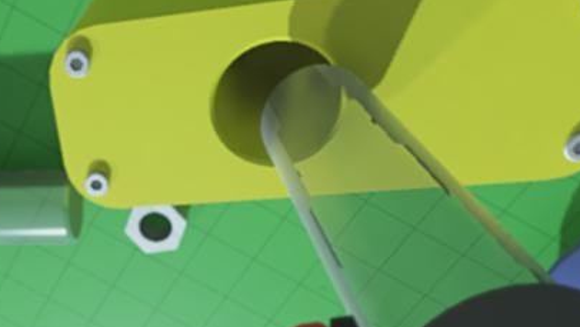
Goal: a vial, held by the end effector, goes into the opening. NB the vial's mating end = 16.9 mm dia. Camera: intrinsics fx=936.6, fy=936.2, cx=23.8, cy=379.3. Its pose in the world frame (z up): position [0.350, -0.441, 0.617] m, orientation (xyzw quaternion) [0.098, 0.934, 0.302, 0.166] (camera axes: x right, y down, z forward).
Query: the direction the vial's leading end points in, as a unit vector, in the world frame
[0.21, 0.06, -0.98]
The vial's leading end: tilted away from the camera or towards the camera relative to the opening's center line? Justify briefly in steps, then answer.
Leading end at (314, 118)
50 mm back along its center line: (401, 241)
If it were straight, that would be at (308, 281)
The difference has a component of 37.9 px towards the camera
At about 7.67 px/mm, that's 37.9 / 7.67 = 4.9 mm
Its back end leans asin(4.9 / 50) = 6° that way, so its leading end points away from the camera
=> Away
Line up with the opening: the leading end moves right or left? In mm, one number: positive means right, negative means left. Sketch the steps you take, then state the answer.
Leading end at (314, 118), opening at (276, 104)
Gap along the axis ≈ 4.3 mm
Pushed straight in, it lands at (315, 107)
Its miss has a component of 38.9 px right
Scale that way ≈ 6.4 px/mm
Offset = 38.9 / 6.4 = 6.1 mm
=> -6.1
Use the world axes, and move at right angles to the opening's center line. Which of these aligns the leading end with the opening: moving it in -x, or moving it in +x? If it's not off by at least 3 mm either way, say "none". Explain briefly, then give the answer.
Move right ≈ -6.1 mm, along [-0.98, 0.20, 0.00]
Move away from the camera ≈ -0.5 mm, along [0.20, 0.98, 0.00]
x: -6.1 × -0.98 + -0.5 × 0.2 = 5.9 mm
=> +x
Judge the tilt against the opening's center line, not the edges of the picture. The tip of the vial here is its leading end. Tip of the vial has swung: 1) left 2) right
1
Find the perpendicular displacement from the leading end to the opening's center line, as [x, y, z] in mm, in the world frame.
[5.9, -1.7, 0.0]
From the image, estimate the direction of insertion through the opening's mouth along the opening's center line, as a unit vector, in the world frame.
[0.00, 0.00, -1.00]
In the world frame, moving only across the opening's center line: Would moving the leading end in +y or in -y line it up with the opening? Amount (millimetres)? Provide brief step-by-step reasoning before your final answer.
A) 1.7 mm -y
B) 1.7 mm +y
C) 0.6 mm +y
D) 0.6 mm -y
Move right ≈ -6.1 mm, along [-0.98, 0.20, 0.00]
Move away from the camera ≈ -0.5 mm, along [0.20, 0.98, 0.00]
y: -6.1 × 0.2 + -0.5 × 0.98 = -1.7 mm
=> A
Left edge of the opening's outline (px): (212, 104)
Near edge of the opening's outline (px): (280, 41)
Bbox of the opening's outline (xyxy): [213, 41, 341, 163]
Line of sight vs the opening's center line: 21°
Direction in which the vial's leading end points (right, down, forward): [0.07, -0.52, 0.85]
